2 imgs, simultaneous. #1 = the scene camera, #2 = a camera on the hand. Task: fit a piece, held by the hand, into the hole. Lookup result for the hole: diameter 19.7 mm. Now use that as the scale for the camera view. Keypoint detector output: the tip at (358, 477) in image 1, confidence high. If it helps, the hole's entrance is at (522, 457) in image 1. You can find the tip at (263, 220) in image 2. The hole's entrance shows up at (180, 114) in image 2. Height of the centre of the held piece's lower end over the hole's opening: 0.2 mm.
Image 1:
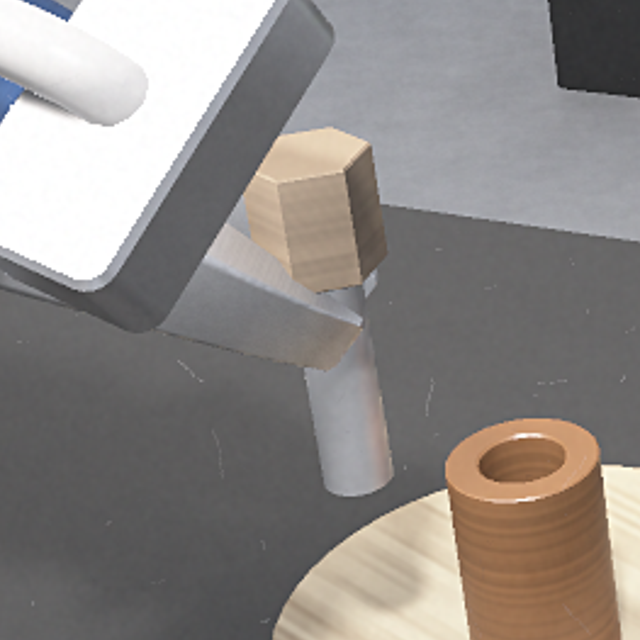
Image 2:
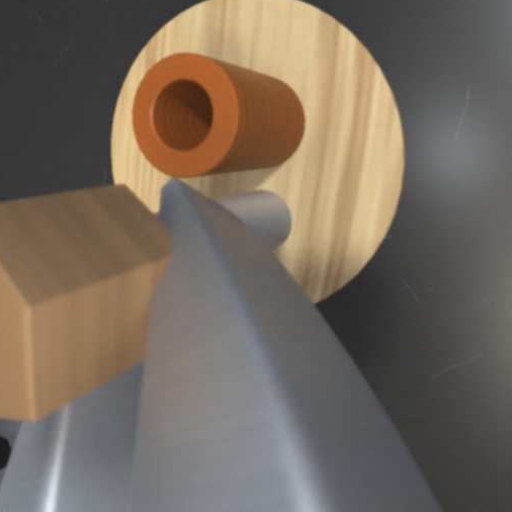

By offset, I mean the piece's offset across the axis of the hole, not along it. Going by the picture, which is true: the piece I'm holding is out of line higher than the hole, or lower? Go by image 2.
lower
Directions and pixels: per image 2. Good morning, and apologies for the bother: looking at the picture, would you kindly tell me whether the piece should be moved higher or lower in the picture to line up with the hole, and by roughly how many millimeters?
Higher, by 29 mm
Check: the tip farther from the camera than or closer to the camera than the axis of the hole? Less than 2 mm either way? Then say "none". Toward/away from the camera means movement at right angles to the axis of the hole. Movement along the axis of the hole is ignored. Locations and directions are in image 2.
closer
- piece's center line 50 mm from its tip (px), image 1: (325, 278)
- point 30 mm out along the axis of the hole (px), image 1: (506, 341)
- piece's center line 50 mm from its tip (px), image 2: (131, 267)
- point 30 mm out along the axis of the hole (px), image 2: (102, 111)
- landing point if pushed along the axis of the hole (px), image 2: (263, 220)
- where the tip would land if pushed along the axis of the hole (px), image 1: (358, 477)
